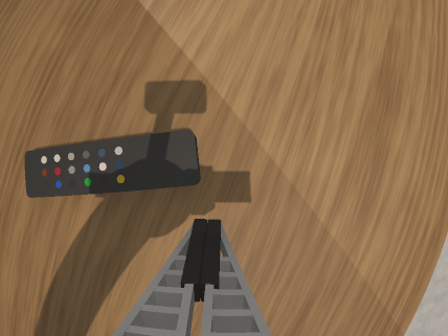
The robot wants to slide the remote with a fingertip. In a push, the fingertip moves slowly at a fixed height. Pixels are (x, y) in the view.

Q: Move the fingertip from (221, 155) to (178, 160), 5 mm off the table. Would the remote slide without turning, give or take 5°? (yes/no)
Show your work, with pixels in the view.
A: In the view, it goes mostly left.
The center of mass is at (103, 167).
The push's line passes through the center of mass.
Pushing left, through the center of mass, slides it with almost no turn.
Answer: yes
